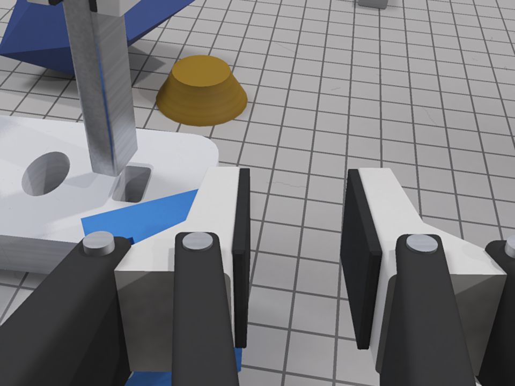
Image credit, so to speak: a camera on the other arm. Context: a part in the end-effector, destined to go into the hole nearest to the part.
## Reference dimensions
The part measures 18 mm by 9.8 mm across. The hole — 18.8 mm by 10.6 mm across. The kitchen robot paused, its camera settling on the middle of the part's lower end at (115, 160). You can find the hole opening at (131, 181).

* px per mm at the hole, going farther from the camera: 1.9
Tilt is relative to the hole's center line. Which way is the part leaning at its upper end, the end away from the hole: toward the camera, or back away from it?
Back away from it
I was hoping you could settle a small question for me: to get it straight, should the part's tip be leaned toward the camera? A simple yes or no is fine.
No
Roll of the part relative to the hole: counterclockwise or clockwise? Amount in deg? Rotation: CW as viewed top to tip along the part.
9.4° clockwise
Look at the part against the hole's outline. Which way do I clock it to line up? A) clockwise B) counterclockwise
B
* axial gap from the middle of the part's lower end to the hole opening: 10.0 mm
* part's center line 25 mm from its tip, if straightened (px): (105, 100)
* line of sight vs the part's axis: 52.9°
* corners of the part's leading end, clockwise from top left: (114, 144), (137, 148), (116, 177), (92, 172)
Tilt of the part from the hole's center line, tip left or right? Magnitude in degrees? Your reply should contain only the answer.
1.3° left
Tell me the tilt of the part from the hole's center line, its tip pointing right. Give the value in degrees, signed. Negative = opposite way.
-1.3
